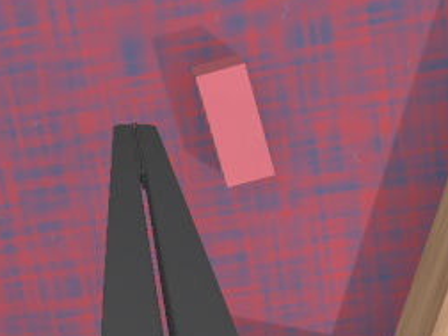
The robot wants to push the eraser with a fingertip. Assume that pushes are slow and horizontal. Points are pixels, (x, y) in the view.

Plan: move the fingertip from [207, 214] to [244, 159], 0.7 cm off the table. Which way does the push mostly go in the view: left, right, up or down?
up

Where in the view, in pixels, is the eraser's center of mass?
[232, 120]

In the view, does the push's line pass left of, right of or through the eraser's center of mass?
Right of it

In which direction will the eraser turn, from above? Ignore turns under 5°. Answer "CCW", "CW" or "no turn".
CCW
